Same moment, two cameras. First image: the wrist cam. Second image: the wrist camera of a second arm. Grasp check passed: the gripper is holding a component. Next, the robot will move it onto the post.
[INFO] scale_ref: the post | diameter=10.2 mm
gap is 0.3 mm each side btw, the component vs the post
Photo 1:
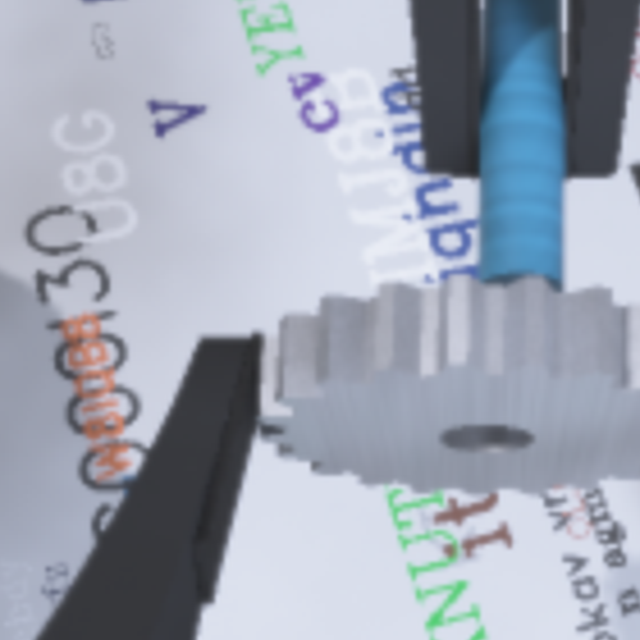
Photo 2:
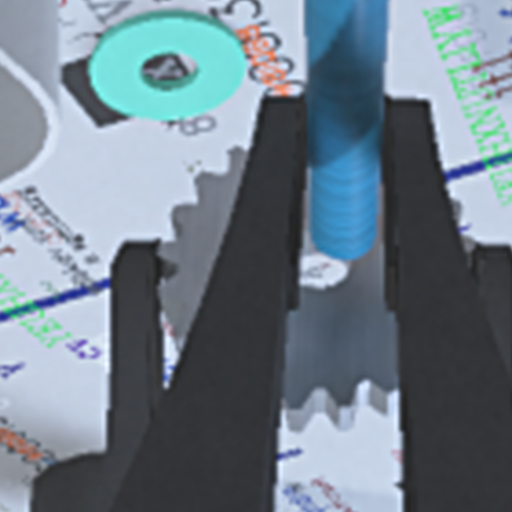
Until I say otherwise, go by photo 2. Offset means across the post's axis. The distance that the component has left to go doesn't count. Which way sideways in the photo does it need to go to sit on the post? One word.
right
